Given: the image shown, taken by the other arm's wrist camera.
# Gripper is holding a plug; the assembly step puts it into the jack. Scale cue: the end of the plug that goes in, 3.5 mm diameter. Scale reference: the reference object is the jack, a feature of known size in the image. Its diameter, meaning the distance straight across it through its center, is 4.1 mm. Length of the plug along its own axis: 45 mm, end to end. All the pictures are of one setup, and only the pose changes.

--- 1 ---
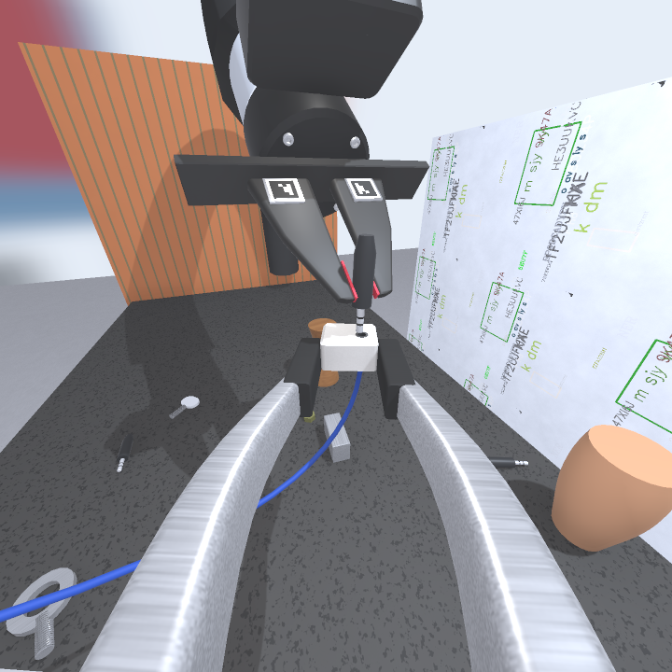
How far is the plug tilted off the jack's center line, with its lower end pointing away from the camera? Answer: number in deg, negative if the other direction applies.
-1.0
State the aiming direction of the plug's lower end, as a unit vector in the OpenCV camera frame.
[-0.03, 0.89, 0.46]

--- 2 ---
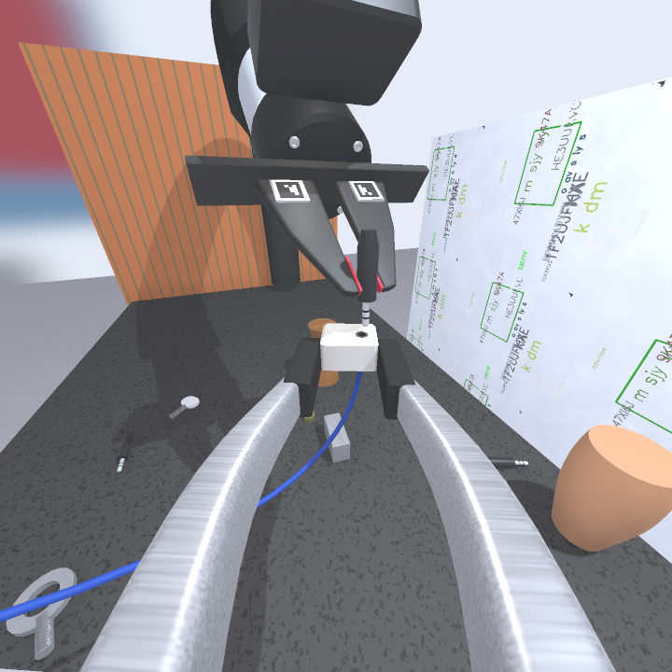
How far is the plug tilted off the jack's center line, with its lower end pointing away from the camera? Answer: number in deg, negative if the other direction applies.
0.1
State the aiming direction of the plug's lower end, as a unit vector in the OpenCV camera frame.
[0.02, 0.88, 0.47]

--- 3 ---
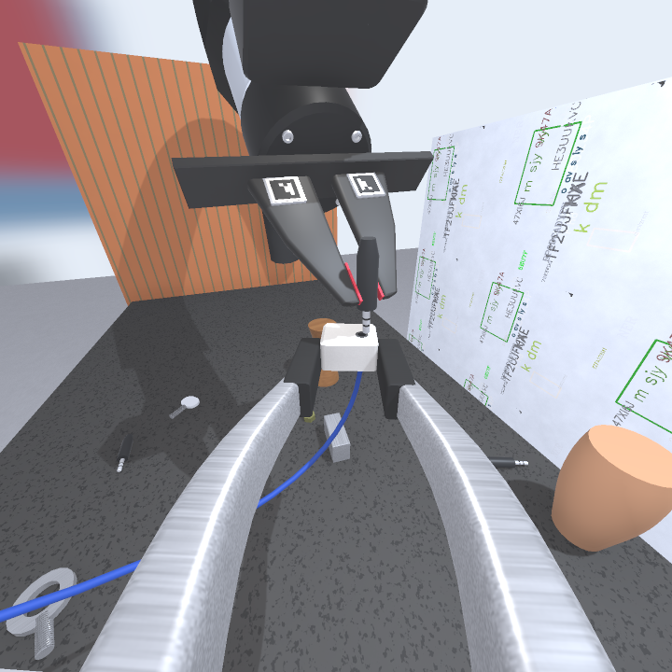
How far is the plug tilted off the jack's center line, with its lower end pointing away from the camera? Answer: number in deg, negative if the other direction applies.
3.6
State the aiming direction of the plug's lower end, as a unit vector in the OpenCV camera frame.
[0.04, 0.85, 0.53]
